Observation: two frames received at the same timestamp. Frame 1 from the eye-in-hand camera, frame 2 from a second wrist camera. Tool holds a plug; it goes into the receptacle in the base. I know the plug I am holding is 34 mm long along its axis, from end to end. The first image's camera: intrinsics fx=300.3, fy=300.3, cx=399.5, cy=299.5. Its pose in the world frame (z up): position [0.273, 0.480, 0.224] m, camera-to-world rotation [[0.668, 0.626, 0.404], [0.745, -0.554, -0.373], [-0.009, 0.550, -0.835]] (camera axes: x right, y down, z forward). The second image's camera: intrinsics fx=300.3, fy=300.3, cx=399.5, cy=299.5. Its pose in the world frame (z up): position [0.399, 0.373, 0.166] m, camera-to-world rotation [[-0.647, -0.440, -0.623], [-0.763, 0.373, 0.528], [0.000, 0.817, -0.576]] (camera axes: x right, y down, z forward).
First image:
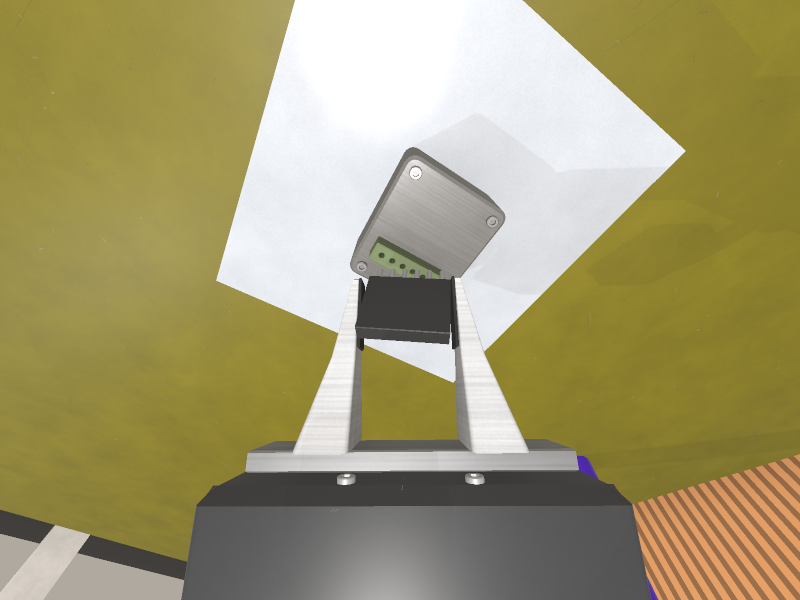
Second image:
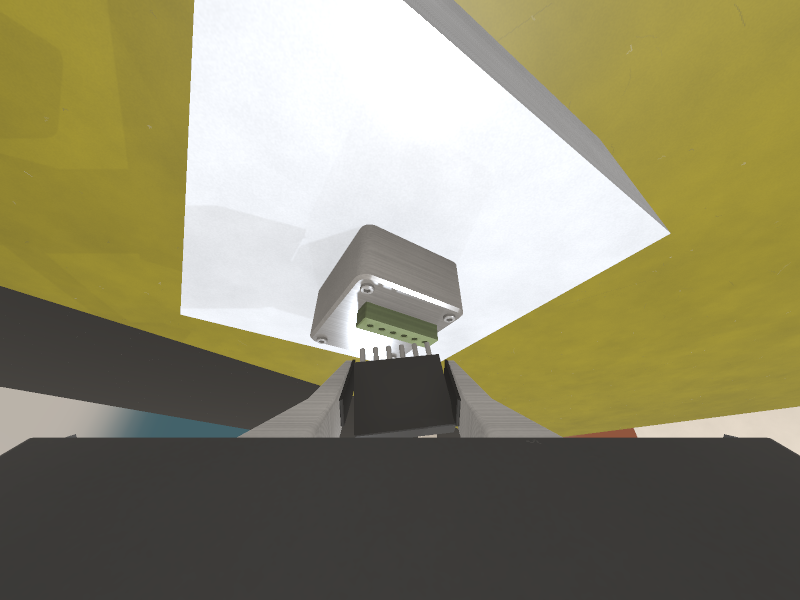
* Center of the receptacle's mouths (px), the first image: (407, 269)
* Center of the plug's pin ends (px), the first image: (411, 271)
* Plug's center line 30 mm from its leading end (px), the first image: (403, 326)
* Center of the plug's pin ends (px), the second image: (394, 346)
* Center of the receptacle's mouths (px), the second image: (398, 334)
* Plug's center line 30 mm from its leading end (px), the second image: (404, 420)
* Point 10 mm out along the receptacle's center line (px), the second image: (398, 358)
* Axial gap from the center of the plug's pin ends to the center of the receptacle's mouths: 4 mm
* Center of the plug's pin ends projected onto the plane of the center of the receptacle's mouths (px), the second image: (395, 336)
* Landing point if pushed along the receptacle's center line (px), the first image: (411, 266)

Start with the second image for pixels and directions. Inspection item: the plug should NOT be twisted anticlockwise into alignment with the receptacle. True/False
True

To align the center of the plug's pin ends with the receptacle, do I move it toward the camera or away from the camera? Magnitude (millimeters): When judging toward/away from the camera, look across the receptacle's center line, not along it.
Toward, 2 mm

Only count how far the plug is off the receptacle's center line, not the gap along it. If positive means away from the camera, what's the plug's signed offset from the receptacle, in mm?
+2 mm

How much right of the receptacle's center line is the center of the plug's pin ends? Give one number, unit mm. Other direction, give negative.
-1

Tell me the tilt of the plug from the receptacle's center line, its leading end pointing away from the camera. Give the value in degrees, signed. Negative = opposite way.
11

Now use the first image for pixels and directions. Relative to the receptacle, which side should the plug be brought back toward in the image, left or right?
Left

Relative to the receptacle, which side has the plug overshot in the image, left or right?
Right
